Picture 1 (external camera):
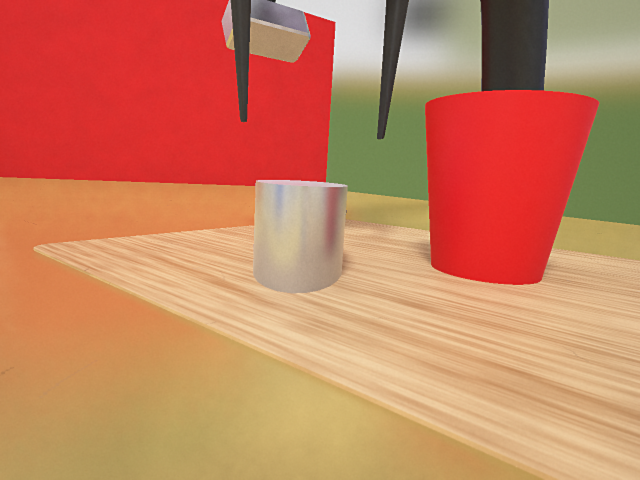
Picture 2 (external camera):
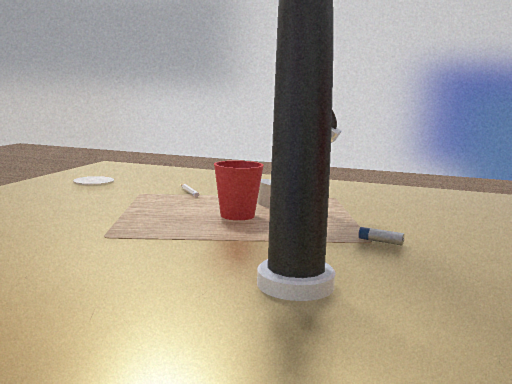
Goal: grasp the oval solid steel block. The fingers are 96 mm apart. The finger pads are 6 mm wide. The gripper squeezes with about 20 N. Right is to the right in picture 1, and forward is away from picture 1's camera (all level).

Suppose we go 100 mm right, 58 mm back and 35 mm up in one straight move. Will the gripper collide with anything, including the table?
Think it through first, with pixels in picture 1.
Path of the gripper's tip: (319, 131) to (541, 53)
Height above the table: 75 mm to 109 mm
After 39 mm, a finger hits the cup at (442, 113).
Answer: Yes
